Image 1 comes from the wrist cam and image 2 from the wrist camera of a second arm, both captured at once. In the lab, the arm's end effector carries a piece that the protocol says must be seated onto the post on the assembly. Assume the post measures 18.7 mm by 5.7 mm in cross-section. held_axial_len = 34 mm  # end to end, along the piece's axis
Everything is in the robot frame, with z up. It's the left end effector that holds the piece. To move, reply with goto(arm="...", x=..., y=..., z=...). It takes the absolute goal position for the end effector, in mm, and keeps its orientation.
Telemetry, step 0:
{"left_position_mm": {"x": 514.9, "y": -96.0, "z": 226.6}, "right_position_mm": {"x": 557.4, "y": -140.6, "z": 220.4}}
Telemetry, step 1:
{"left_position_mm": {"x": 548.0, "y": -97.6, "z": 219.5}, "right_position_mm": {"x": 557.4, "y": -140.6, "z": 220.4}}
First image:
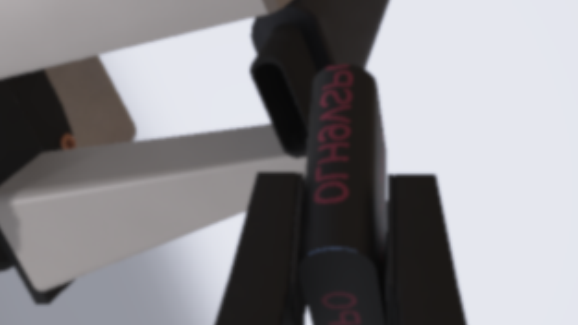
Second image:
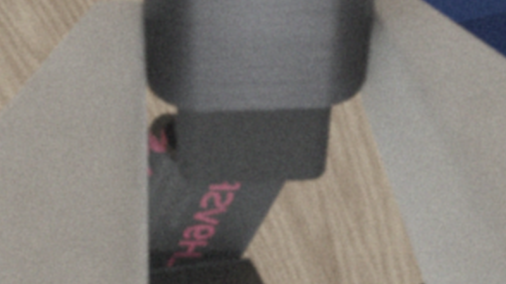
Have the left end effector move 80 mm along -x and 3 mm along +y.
goto(arm="left", x=468.0, y=-94.6, z=219.5)
